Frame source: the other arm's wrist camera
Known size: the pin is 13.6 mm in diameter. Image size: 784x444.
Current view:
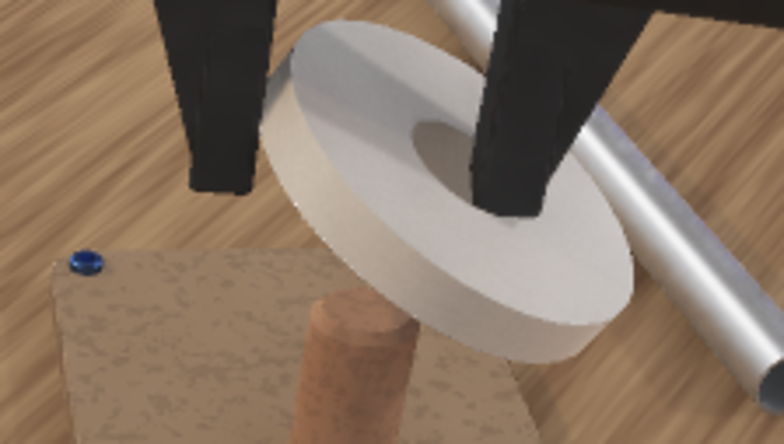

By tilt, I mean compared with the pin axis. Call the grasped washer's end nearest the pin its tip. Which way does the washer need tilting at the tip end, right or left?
Right
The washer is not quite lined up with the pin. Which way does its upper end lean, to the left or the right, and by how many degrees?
To the right, 29°
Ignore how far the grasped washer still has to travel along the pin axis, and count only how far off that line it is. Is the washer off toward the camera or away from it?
toward
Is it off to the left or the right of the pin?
right
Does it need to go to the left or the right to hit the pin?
left
